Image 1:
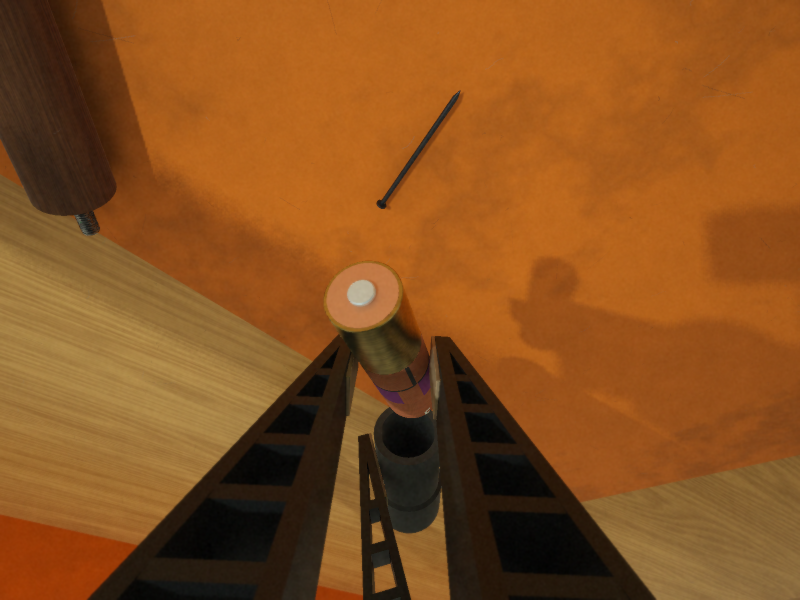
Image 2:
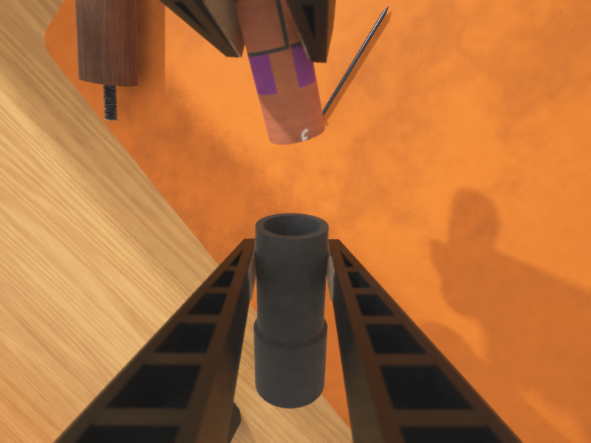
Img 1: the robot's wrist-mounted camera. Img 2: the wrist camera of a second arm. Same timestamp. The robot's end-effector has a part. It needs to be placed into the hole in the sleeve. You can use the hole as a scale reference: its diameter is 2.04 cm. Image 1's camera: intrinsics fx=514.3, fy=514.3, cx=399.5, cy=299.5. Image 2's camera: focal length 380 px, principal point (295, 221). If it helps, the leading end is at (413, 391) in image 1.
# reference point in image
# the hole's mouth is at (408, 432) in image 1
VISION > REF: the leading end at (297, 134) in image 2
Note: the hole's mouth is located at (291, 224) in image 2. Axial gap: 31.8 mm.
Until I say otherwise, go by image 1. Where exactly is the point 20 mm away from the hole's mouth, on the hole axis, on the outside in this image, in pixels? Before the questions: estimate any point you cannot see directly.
(407, 404)

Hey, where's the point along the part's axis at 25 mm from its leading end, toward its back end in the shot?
(398, 362)

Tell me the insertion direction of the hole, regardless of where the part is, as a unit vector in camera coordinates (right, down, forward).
[0.02, 0.67, 0.74]

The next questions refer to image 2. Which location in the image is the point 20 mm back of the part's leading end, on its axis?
(283, 69)

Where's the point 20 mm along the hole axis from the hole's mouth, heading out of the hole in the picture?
(292, 169)

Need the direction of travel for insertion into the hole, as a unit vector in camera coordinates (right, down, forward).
[-0.02, 0.94, 0.35]

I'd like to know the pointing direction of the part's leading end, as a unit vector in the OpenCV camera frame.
[0.21, 0.85, 0.49]

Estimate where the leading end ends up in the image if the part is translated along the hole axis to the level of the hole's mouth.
(295, 227)

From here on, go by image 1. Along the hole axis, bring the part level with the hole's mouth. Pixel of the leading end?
(413, 436)

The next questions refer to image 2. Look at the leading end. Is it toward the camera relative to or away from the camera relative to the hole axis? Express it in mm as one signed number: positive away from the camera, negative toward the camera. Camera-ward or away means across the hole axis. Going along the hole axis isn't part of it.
-2.2

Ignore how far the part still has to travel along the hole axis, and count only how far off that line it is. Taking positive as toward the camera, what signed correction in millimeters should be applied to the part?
-2.2 mm

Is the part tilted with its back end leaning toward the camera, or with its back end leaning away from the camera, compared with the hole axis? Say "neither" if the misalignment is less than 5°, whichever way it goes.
toward

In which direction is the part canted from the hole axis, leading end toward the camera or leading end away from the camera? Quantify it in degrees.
10° away

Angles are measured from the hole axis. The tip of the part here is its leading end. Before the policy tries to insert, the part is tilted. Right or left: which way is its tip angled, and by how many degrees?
Right, 13 degrees

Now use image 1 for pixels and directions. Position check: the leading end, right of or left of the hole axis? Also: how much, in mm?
1.9 mm right

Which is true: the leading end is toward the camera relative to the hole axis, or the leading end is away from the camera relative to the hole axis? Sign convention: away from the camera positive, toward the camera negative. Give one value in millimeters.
-1.8
